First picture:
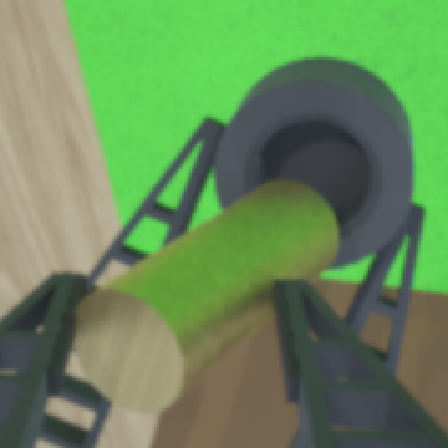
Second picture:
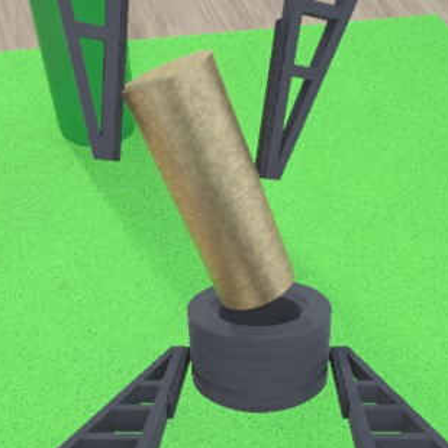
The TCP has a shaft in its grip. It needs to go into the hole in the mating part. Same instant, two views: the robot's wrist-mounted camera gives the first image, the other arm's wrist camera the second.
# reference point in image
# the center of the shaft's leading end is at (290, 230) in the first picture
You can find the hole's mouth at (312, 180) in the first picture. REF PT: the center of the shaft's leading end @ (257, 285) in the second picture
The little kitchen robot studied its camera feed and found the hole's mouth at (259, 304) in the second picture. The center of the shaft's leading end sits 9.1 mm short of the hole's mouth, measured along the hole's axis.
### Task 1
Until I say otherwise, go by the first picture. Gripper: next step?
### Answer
Swing the shaft's back end 21° to the right and 6° toward the viewer, pivoting on its tip. Shift the shaft 0.16 cm to the right and 0.79 cm toward the viewer. Then slide it straight in.
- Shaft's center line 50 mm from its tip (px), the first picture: (143, 339)
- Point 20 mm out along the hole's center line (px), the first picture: (303, 215)
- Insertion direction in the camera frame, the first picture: [0.15, -0.40, 0.90]
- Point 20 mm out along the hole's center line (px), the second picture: (258, 235)
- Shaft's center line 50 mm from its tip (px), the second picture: (175, 92)
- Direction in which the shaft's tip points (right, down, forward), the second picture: [0.33, 0.75, 0.57]
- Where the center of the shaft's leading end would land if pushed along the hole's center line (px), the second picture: (257, 316)
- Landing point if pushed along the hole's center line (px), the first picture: (295, 214)
